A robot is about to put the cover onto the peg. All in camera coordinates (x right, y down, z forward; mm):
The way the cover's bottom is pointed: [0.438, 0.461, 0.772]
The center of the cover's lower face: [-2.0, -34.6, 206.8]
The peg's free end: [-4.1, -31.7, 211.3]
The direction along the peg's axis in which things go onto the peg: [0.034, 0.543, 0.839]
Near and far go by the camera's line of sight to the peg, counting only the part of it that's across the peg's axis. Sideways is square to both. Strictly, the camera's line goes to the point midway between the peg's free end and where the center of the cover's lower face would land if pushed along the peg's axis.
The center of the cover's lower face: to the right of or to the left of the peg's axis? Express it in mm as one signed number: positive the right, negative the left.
2.3

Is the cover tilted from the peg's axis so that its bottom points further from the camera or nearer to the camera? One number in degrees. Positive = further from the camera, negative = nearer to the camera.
1

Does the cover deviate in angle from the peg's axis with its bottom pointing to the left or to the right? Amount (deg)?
24° right
